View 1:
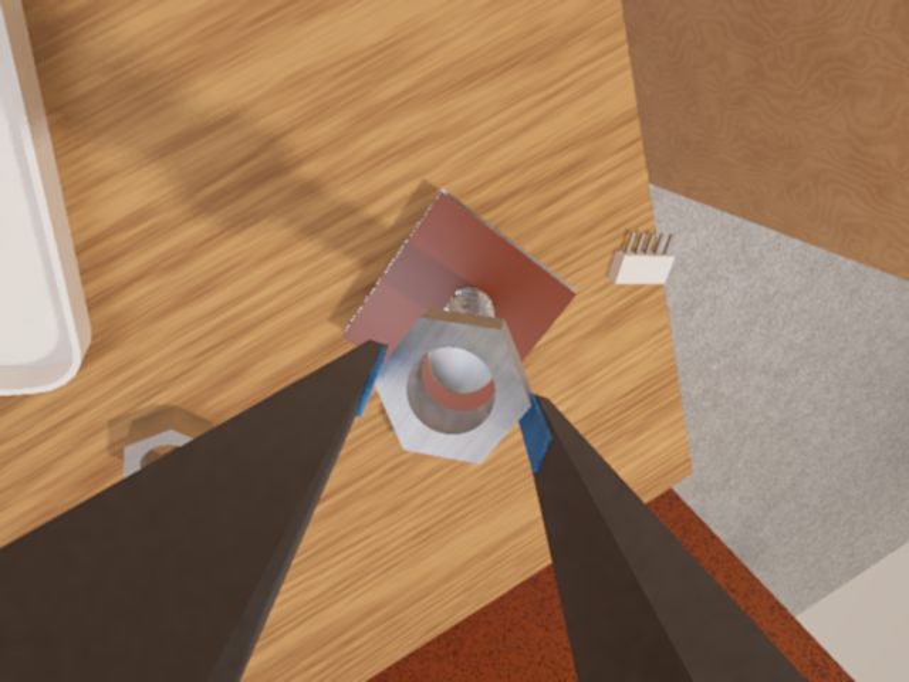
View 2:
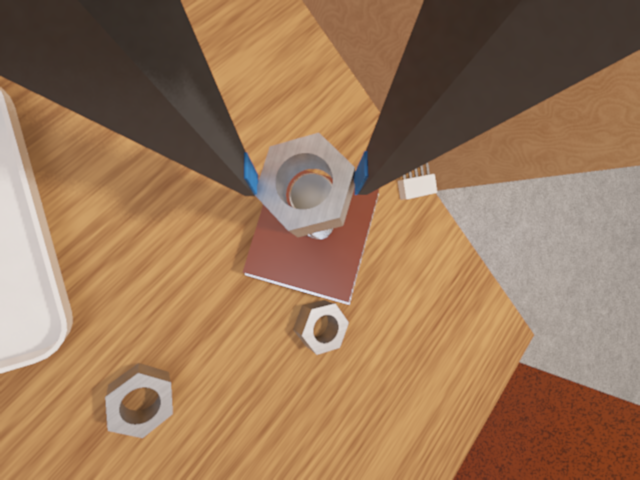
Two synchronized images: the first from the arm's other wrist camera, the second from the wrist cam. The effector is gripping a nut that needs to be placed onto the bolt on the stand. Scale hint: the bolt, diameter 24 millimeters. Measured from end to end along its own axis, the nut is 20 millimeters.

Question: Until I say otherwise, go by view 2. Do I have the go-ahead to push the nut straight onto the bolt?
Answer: No. Swing the nut's tail end 6° to the right, pivoting on its leading end. Move the nut 1.5 mm toward the top of the picture. Then push it straight on.
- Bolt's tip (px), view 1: (462, 361)
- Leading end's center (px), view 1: (460, 373)
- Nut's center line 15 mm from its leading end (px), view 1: (453, 386)
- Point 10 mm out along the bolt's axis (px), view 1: (461, 370)
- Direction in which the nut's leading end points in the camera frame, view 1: [0.14, -0.19, 0.97]
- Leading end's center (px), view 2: (311, 193)
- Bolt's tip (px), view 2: (311, 194)
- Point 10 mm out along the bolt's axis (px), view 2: (310, 189)
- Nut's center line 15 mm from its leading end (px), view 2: (305, 184)
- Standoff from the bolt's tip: 8.1 mm
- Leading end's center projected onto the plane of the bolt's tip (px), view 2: (312, 197)
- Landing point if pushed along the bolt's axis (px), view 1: (461, 365)
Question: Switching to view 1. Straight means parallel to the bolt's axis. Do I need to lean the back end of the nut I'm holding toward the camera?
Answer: No.
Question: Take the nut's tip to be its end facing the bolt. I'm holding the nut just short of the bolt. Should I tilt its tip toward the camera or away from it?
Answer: Toward the camera.
